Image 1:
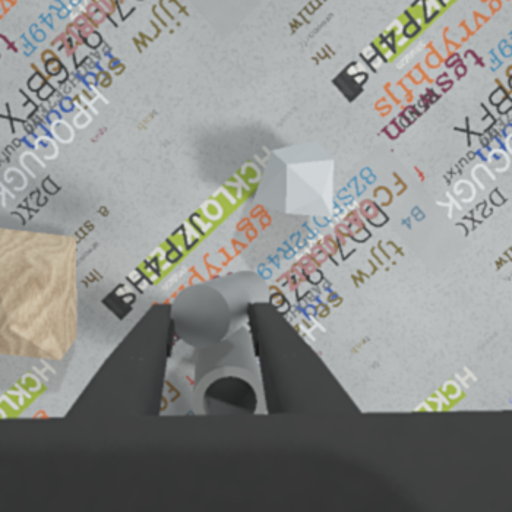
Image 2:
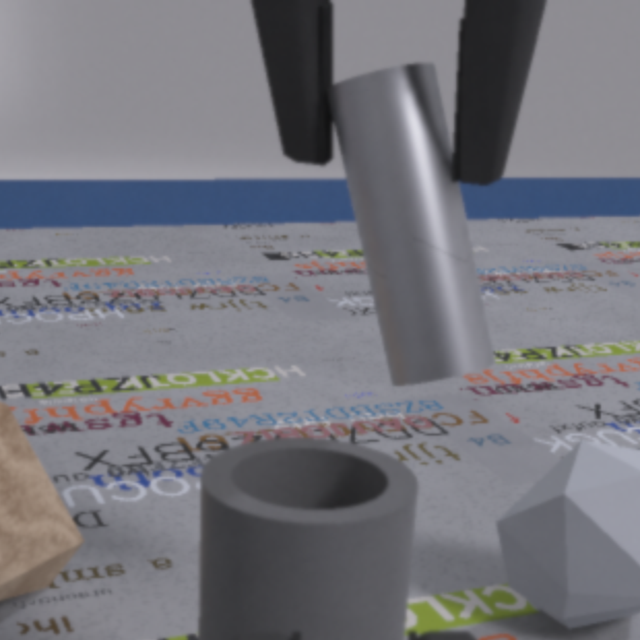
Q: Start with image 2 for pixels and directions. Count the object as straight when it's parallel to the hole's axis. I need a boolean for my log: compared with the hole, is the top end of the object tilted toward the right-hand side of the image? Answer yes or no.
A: no
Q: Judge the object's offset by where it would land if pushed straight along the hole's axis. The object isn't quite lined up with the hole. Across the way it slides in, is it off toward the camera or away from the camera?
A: away
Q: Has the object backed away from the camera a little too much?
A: Yes
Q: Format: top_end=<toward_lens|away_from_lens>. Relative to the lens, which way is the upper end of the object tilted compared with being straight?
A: top_end=away_from_lens
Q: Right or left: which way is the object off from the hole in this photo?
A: It's off to the right.
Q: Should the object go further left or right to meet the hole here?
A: left
